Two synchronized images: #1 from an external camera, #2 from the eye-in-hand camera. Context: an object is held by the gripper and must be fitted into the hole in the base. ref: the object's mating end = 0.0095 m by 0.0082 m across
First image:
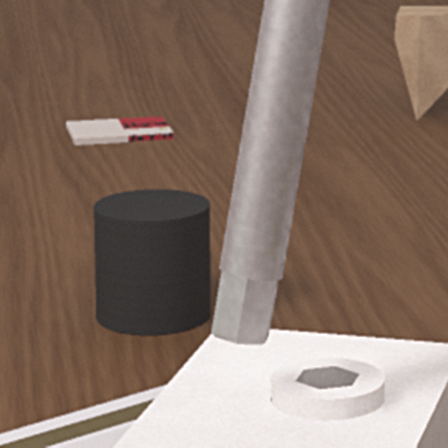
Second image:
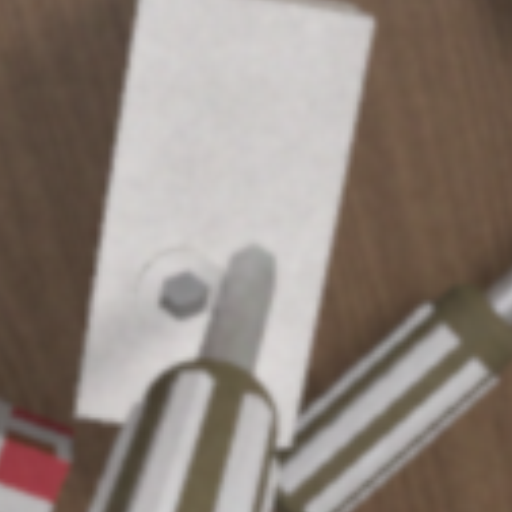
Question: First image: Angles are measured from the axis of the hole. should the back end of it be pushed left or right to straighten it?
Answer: left
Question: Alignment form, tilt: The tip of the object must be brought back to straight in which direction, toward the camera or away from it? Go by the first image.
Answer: The tip must be brought back 6° away from the camera.
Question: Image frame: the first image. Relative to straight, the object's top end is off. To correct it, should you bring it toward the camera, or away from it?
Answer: toward
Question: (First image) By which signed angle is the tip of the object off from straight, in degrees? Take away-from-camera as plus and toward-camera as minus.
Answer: -6°
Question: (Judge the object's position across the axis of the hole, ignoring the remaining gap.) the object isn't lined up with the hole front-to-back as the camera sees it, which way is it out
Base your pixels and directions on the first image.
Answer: forward, toward the camera
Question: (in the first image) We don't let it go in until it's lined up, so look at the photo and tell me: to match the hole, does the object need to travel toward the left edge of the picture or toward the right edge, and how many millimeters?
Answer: Toward the right edge, 13.2 mm
